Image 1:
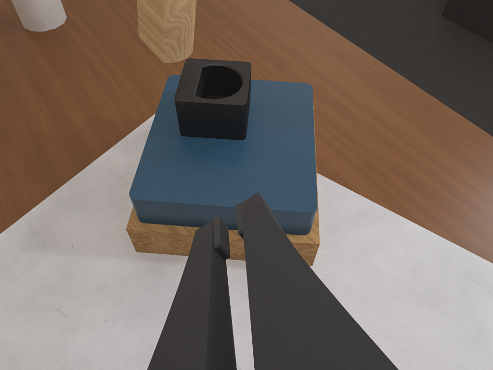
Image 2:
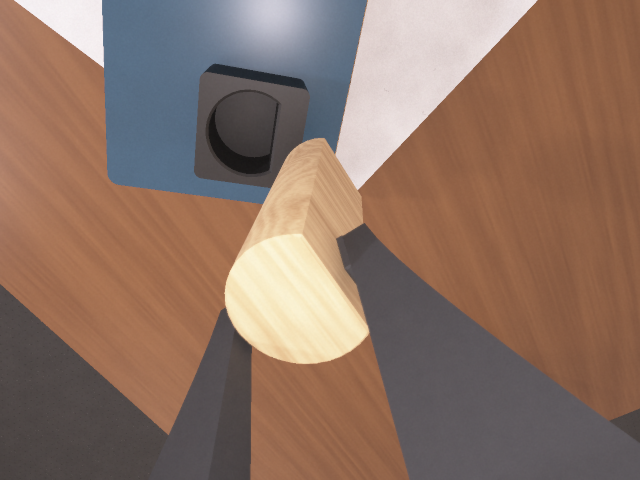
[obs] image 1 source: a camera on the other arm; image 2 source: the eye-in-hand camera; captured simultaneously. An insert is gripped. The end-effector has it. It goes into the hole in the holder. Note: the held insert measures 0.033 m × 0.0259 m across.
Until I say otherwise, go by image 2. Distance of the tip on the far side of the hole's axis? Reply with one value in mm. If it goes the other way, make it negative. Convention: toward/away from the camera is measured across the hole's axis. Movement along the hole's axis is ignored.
+16

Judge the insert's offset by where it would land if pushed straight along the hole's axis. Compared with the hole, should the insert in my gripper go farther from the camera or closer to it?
It should go closer to the camera.

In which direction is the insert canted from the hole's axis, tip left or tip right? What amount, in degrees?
8.9° right

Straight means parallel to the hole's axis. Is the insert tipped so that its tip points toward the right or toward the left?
Its tip points toward the right.

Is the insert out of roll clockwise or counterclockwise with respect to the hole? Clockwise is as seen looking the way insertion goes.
counterclockwise

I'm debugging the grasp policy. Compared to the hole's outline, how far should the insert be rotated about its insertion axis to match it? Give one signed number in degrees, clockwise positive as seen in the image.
43.5°

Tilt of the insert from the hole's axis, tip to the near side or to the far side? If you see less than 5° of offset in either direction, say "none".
none

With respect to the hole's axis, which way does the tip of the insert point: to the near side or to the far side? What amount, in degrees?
2.9° to the far side
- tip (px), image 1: (164, 46)
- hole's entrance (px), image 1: (214, 80)
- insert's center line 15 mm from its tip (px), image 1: (165, 22)
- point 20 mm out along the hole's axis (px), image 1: (212, 50)
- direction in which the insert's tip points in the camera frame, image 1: [-0.17, 0.58, 0.79]
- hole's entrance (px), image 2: (250, 135)
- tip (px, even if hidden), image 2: (322, 179)
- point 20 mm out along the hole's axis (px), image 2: (248, 149)
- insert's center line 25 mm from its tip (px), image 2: (318, 202)
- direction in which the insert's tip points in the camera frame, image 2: [0.08, -0.43, 0.90]
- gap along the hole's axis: 16 mm
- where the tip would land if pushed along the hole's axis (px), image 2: (319, 167)
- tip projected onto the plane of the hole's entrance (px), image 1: (168, 68)

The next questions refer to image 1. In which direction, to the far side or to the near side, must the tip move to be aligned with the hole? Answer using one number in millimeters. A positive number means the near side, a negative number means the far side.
+16

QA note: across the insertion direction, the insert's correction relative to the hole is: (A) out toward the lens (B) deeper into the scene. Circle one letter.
A
